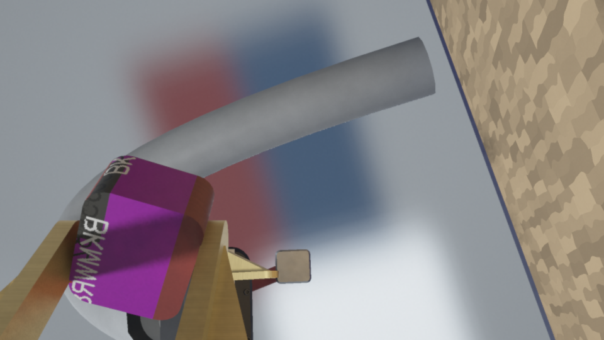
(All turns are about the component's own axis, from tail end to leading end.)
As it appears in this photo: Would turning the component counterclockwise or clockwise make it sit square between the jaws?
counterclockwise

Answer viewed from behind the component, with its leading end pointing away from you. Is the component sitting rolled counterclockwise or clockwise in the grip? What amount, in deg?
clockwise, 20 degrees

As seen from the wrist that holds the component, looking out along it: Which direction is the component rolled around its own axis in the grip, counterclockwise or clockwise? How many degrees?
clockwise, 20 degrees
